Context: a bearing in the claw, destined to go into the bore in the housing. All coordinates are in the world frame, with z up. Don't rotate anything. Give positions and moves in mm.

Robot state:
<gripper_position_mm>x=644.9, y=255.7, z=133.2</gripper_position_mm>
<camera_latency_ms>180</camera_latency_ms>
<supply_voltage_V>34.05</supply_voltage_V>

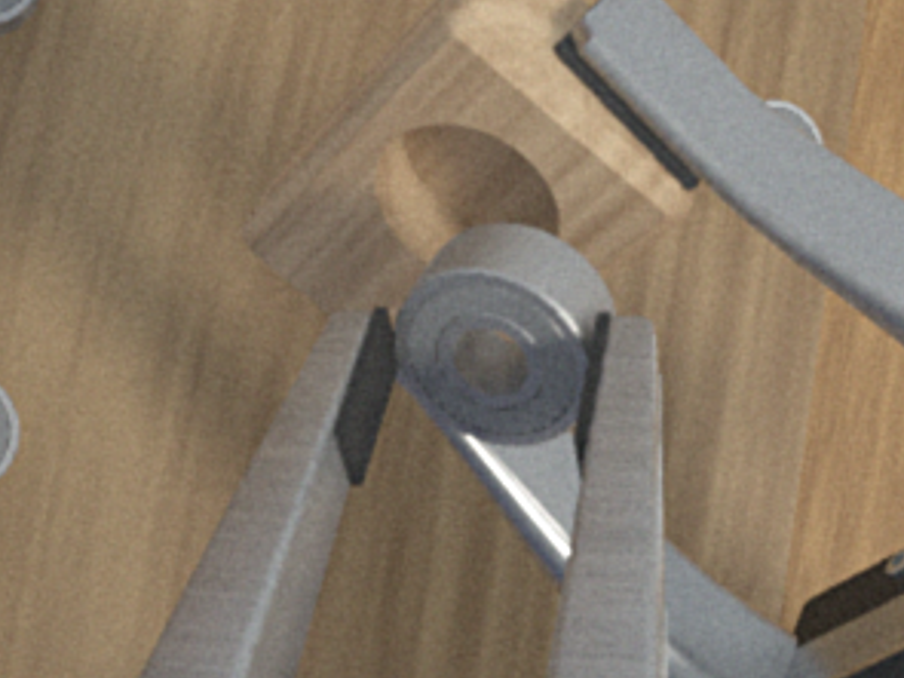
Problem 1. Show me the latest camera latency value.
180 ms
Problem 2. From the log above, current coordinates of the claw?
x=644.9, y=255.7, z=133.2
